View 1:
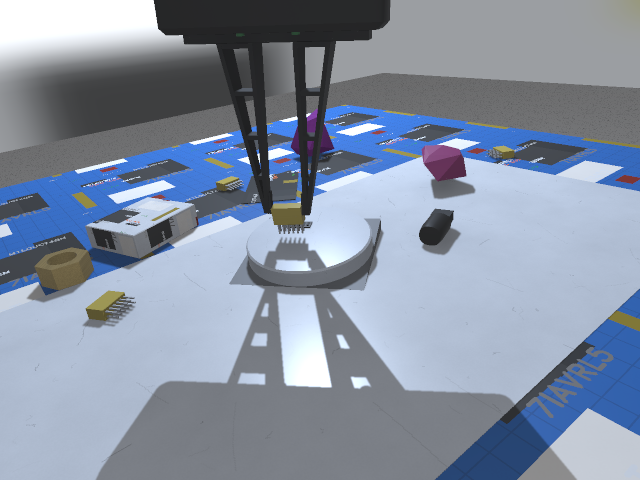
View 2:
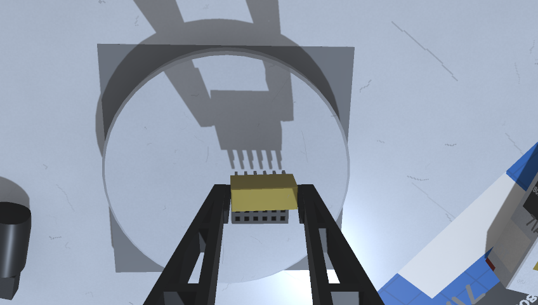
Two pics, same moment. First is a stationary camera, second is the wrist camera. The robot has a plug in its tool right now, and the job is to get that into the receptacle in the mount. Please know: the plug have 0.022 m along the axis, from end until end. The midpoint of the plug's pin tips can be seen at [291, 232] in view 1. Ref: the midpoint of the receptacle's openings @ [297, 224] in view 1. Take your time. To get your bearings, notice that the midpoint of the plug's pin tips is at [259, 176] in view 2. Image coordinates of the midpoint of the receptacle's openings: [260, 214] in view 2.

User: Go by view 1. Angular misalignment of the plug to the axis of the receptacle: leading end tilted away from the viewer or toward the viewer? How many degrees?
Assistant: Away, 1°
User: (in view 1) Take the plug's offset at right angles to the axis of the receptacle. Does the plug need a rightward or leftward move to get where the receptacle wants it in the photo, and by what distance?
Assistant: Rightward, 5 mm
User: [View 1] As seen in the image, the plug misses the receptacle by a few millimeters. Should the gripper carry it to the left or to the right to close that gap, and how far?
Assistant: To the right, 5 mm
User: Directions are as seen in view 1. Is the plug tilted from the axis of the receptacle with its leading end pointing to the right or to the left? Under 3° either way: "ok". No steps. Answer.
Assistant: ok
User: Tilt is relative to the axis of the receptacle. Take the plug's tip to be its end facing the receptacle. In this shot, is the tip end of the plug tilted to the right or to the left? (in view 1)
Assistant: It's tilted to the right.
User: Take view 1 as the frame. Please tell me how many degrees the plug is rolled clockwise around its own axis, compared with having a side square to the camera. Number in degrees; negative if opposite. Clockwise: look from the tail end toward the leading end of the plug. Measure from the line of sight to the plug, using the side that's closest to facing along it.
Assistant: 20
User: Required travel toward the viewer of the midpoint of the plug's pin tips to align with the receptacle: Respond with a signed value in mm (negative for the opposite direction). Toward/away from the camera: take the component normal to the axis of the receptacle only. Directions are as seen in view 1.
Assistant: -16
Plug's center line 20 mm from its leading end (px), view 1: [287, 208]
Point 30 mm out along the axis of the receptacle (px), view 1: [291, 188]
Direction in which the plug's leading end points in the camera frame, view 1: [0.14, 0.84, 0.53]
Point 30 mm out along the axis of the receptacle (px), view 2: [264, 253]
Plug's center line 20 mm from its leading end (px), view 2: [264, 196]
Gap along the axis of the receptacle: 3 mm
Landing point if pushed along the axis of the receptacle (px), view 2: [259, 174]
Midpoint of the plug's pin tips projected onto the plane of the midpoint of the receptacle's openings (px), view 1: [292, 235]
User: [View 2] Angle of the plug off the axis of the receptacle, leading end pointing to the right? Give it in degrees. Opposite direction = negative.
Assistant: -2
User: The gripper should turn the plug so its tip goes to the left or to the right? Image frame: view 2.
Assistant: So the tip goes to the right.
